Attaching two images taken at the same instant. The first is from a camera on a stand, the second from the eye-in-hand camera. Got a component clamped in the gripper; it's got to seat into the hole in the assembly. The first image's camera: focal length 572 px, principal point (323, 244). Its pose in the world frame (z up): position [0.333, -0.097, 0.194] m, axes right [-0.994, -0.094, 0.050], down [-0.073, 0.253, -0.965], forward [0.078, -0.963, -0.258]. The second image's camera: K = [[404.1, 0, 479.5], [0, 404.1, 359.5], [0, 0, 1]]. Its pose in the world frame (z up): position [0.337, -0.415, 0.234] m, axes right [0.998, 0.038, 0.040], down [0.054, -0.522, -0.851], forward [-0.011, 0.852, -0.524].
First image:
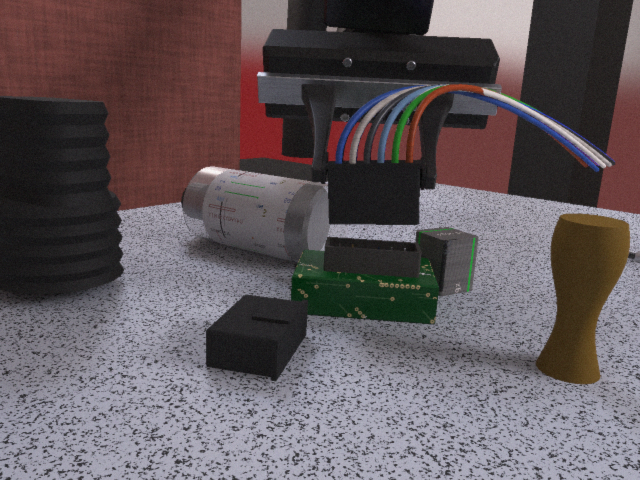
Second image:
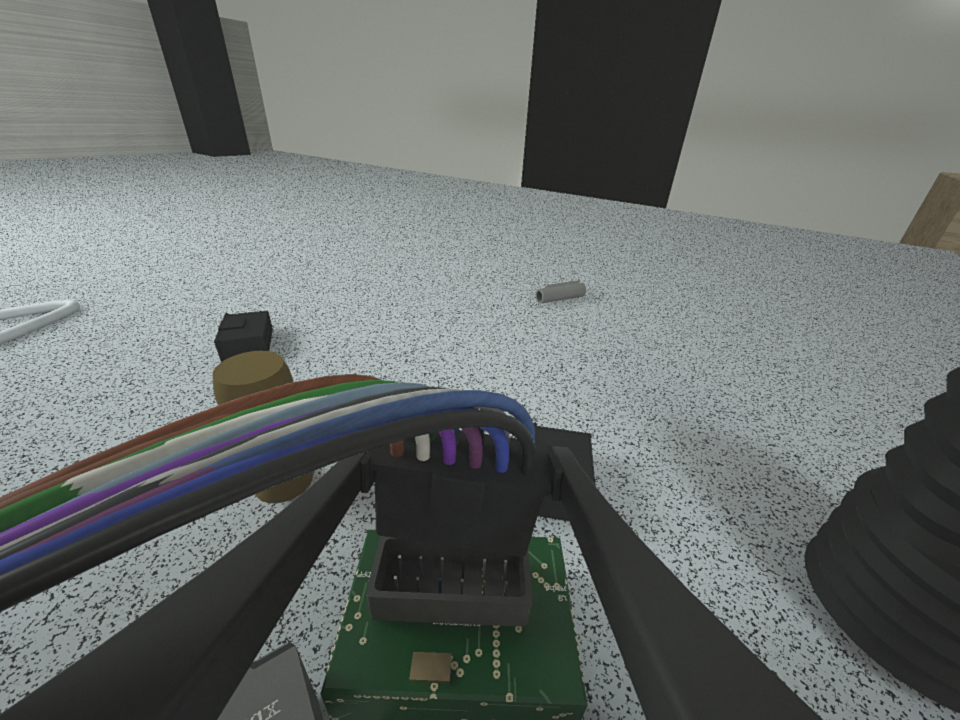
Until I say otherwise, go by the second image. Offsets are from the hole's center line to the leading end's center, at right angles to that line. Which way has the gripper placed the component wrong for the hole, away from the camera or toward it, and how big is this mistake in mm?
Away from the camera, 5.0 mm.
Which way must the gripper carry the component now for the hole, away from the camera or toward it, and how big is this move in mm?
Toward the camera, 5.0 mm.
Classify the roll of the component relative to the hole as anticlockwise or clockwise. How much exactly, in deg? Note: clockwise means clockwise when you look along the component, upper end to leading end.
4° clockwise
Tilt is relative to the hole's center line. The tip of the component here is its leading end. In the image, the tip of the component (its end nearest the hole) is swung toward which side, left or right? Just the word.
left
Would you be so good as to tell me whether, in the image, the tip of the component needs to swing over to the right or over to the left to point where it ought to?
It needs to swing 4° over to the right.
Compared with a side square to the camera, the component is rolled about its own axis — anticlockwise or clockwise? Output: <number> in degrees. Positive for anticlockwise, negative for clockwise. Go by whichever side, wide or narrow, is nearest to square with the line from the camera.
-1
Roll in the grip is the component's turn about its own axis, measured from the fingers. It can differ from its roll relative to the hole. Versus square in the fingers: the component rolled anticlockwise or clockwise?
Clockwise
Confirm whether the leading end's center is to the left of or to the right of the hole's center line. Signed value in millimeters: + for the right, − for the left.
0.5
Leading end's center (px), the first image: (374, 221)
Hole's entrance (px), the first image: (372, 244)
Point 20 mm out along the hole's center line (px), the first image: (375, 201)
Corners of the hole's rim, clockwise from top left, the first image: (330, 237), (415, 243), (417, 251), (328, 245)
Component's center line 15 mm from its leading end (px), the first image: (374, 187)
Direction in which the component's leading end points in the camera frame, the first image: [0.03, 0.97, 0.25]
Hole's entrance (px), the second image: (451, 566)
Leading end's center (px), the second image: (454, 522)
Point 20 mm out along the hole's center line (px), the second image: (452, 518)
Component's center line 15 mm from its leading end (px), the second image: (459, 484)
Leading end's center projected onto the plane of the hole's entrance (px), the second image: (453, 549)
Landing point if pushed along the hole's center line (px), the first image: (372, 247)
